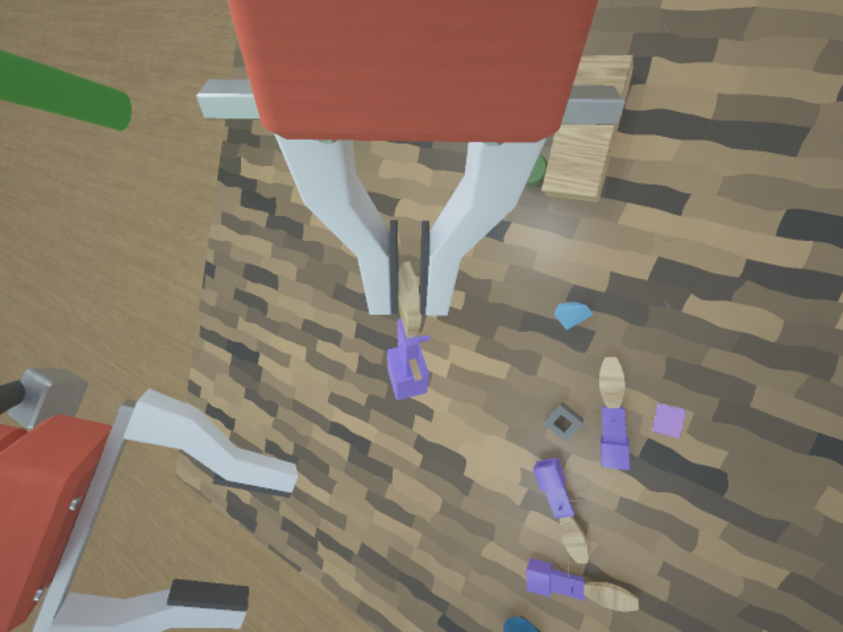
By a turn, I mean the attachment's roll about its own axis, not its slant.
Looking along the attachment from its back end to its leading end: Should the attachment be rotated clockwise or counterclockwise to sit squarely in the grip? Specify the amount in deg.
Clockwise, 16 degrees

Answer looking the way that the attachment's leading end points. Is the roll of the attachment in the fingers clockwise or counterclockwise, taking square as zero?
Counterclockwise
